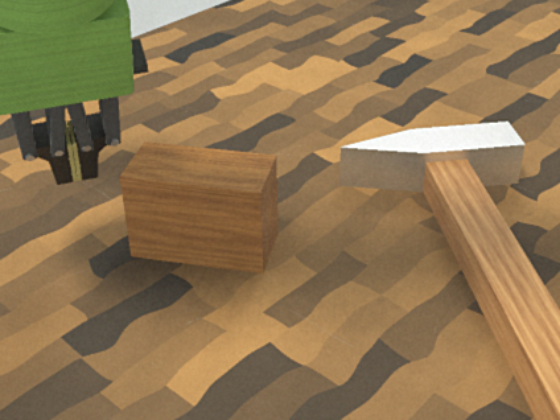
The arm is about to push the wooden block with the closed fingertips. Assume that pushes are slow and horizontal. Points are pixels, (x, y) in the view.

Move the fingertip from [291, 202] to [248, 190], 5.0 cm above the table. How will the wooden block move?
It slides along with almost no turn.
